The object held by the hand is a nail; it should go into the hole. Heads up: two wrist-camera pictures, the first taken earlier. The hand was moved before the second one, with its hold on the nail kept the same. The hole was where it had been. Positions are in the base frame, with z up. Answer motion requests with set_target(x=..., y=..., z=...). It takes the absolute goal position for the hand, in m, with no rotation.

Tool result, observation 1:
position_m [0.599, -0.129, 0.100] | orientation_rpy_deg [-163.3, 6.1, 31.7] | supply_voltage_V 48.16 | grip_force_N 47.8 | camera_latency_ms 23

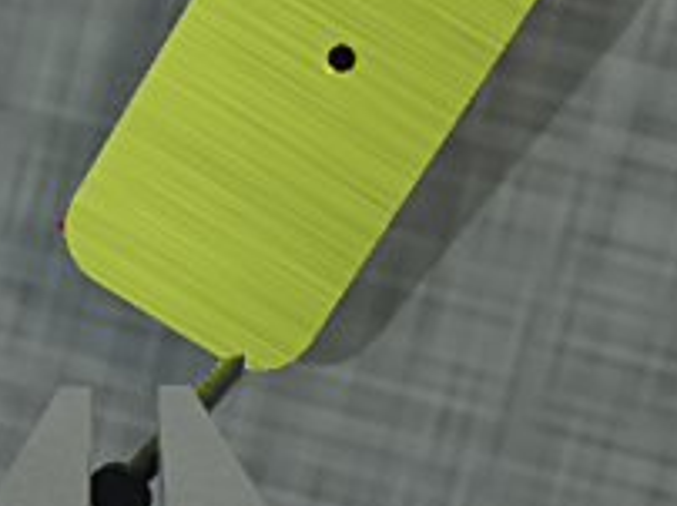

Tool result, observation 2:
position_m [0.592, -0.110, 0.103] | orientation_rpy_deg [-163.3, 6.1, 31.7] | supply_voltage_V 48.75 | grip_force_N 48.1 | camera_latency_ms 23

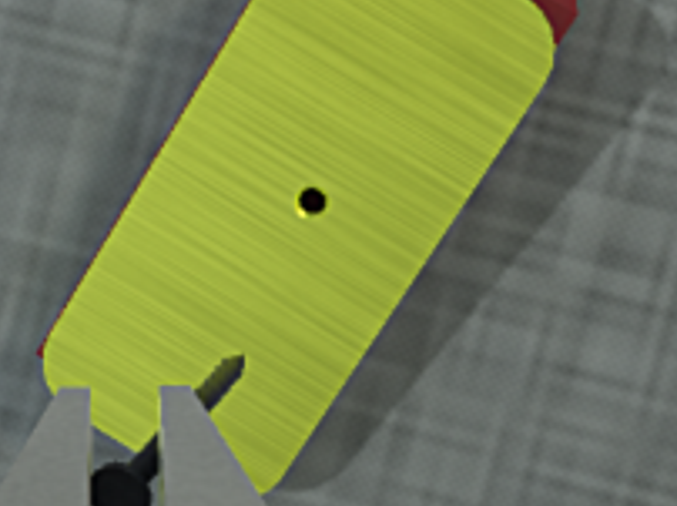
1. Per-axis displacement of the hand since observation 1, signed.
[-0.007, 0.019, 0.003]
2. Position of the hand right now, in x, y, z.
[0.592, -0.110, 0.103]
